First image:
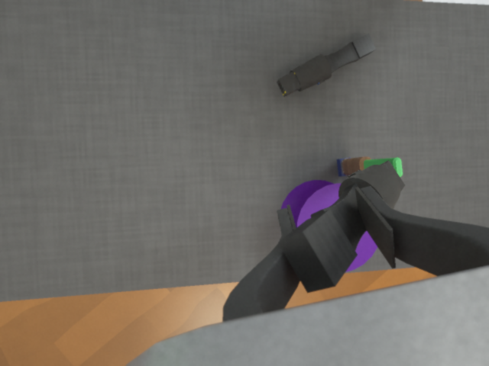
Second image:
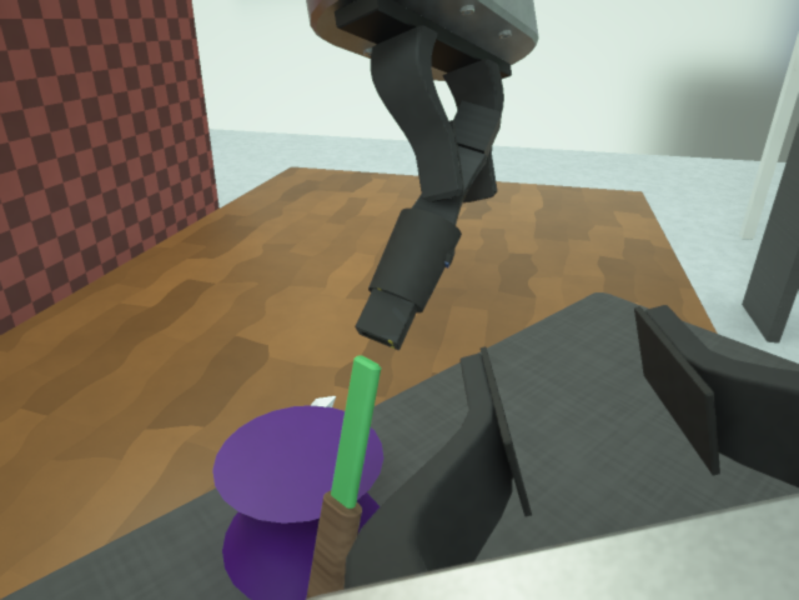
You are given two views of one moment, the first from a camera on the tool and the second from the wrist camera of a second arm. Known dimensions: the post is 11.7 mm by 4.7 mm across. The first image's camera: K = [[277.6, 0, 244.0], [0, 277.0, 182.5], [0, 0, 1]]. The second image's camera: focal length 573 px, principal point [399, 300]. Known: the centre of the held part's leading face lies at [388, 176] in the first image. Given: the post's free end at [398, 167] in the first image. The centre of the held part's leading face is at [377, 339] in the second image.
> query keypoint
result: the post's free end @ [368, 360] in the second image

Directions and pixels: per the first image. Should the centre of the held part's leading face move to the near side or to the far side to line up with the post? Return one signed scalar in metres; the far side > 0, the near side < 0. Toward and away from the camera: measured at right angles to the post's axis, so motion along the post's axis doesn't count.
0.007
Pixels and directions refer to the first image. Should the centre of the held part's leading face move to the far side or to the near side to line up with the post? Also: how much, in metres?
0.007 m to the far side
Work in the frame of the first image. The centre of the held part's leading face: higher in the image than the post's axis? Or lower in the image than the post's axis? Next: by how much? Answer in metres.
0.006 m lower
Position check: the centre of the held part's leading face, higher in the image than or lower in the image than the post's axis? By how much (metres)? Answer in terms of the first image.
0.006 m lower
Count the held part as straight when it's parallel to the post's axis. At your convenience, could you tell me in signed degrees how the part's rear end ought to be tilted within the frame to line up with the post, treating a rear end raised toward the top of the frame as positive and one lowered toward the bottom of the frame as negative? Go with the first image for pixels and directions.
+14°
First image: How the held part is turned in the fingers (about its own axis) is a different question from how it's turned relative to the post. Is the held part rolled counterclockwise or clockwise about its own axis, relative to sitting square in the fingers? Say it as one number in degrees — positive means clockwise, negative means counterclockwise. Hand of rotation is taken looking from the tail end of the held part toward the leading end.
-19
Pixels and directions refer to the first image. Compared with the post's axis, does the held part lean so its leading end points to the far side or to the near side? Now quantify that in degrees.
32° to the far side
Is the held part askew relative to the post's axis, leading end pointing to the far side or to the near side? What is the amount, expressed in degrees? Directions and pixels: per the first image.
32° to the far side
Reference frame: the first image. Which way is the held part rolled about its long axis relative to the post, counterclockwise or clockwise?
Counterclockwise
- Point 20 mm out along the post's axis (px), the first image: [415, 167]
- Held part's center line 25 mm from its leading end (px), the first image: [377, 188]
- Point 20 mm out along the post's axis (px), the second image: [377, 306]
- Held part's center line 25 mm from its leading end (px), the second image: [404, 279]
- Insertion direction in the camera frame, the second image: [-0.18, 0.95, 0.27]
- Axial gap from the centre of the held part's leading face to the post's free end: 0.005 m
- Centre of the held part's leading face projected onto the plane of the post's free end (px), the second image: [374, 352]
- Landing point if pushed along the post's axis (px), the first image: [385, 176]
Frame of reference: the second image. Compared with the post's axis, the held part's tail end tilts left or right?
Right
